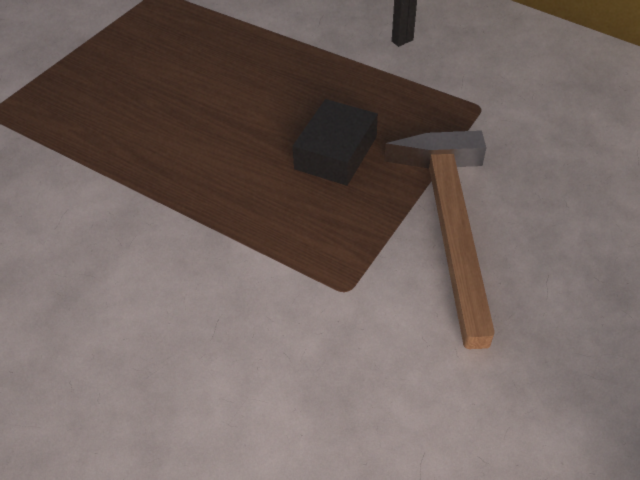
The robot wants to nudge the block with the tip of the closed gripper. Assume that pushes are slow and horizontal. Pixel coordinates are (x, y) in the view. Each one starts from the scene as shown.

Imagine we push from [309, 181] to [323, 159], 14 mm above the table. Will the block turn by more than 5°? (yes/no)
no

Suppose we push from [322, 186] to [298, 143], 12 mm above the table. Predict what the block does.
It slides, and turns clockwise by about 35° (seen from above).

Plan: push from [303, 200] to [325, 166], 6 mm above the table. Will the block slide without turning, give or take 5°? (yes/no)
yes

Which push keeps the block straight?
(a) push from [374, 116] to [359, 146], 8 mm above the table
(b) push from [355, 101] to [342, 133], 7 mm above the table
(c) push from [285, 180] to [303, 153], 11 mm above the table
(b)
